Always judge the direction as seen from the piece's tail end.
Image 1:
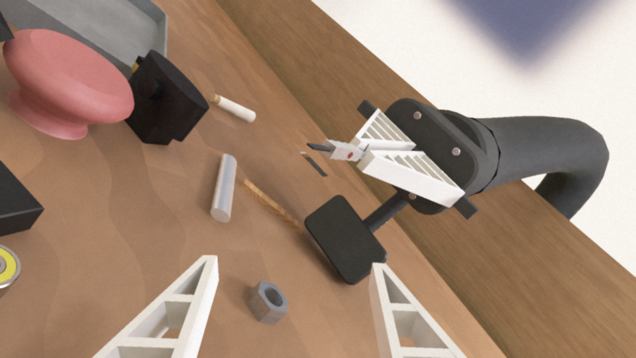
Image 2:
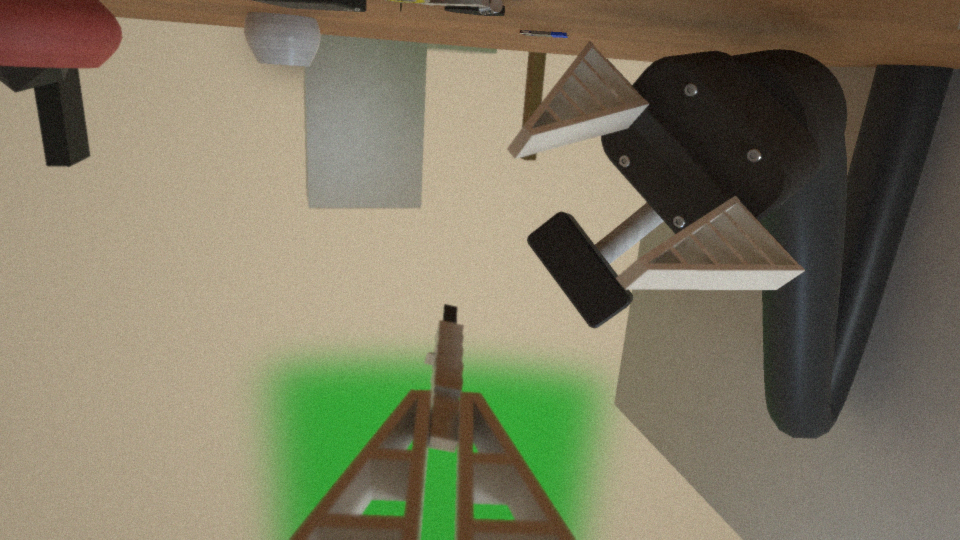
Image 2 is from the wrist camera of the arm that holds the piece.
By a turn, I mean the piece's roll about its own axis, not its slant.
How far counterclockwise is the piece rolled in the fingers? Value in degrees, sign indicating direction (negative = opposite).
-11
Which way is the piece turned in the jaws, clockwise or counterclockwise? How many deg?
Clockwise, 11°
